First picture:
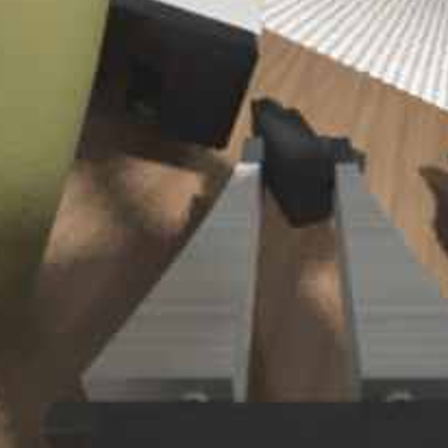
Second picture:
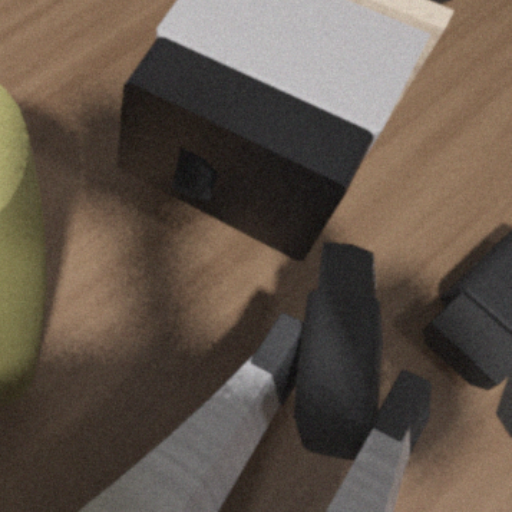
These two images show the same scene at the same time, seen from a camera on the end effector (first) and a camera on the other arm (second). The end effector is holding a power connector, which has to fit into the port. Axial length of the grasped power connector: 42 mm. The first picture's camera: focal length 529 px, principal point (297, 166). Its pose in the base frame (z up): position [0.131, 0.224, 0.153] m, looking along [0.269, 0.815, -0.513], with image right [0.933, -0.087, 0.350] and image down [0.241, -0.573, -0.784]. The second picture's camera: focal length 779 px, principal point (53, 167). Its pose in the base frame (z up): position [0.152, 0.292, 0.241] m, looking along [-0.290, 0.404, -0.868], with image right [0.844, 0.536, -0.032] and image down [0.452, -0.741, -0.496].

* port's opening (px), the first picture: (142, 91)
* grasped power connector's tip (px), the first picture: (265, 123)
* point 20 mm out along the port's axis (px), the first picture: (133, 120)
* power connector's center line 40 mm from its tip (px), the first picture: (308, 188)
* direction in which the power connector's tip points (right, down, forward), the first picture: [-0.37, -0.56, 0.74]
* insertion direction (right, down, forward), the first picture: [-0.09, -0.57, 0.81]
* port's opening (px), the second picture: (194, 177)
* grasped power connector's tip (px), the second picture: (350, 266)
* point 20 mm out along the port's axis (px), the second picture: (158, 235)
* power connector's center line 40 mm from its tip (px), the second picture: (335, 427)
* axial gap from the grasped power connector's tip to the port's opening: 4.2 mm
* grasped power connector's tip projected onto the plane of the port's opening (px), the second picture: (357, 252)
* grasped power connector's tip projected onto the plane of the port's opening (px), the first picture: (265, 117)
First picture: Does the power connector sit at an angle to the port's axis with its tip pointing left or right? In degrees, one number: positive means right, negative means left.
-17
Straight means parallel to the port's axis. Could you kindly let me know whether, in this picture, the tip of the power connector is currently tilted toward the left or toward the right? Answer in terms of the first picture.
The tip is tilted toward the left.
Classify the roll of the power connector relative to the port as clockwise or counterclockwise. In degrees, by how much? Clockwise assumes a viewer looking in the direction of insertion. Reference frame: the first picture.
counterclockwise, 21 deg
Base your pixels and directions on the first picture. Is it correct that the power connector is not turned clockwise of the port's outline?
Yes
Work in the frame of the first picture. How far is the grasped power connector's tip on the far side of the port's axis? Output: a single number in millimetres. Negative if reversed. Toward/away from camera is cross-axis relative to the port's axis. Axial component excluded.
+3.9
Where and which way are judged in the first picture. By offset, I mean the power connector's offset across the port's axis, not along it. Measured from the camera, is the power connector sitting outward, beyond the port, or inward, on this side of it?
Outward
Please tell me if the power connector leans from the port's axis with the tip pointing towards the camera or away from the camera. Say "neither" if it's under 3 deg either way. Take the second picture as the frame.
away
